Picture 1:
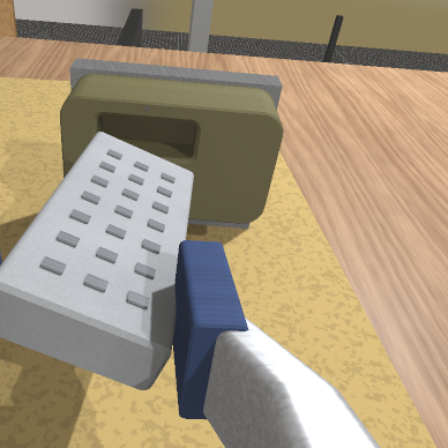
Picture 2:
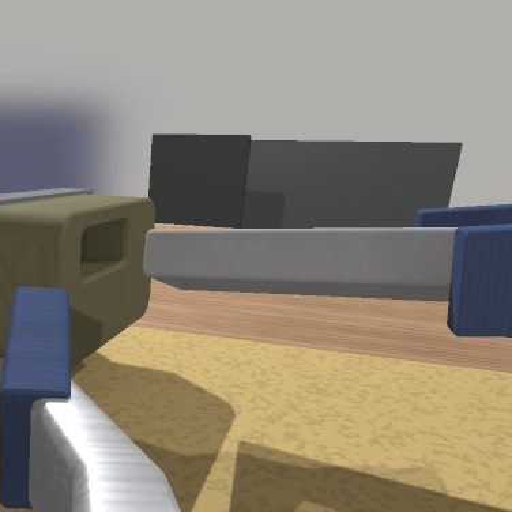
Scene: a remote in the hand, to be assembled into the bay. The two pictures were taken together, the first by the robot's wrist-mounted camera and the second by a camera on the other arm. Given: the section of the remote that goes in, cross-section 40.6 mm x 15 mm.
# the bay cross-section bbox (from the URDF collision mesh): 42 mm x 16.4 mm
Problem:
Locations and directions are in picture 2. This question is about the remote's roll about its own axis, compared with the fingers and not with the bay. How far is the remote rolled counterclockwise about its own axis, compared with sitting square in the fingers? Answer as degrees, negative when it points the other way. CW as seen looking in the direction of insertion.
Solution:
-18
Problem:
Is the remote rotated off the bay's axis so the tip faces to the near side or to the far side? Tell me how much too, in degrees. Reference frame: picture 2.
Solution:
4° to the far side
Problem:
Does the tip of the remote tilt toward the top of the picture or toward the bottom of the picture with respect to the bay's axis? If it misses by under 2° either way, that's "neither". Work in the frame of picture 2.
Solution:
Down
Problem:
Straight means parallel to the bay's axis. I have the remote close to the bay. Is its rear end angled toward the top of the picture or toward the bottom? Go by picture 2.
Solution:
Top
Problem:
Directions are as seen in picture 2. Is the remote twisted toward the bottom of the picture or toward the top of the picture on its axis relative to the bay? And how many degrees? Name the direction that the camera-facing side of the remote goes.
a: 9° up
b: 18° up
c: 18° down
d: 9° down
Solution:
b
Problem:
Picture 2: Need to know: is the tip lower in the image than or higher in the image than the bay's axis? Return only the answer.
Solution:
Lower
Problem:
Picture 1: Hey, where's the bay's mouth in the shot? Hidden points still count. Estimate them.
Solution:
[145, 138]
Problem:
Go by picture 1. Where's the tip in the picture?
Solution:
[140, 168]
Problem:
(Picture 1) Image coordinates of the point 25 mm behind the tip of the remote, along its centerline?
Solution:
[130, 194]
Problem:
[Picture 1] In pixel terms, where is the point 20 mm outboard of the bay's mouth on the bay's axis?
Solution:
[141, 159]
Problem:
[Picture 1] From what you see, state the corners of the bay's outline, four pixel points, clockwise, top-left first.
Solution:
[96, 115], [197, 124], [192, 161], [96, 152]
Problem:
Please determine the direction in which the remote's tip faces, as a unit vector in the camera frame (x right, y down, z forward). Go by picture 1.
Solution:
[0.12, -0.57, 0.81]
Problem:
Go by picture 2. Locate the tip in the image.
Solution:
[164, 262]
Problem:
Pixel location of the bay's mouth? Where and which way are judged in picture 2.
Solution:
[106, 248]
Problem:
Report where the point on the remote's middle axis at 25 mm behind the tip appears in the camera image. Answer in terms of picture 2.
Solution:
[236, 263]
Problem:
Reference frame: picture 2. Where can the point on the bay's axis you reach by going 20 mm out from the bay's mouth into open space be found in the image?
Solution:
[159, 253]
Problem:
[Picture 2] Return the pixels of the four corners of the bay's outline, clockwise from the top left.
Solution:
[83, 232], [127, 220], [125, 262], [82, 281]
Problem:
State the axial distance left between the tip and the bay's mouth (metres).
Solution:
0.022
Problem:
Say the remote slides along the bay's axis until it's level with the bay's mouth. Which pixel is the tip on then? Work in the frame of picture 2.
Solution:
[106, 256]
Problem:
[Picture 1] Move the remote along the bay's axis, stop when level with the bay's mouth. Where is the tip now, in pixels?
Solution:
[145, 144]
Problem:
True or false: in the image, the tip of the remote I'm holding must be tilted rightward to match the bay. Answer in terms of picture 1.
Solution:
False
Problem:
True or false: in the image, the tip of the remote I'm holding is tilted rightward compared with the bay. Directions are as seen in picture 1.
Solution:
True
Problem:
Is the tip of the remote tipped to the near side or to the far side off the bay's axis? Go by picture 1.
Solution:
Far side
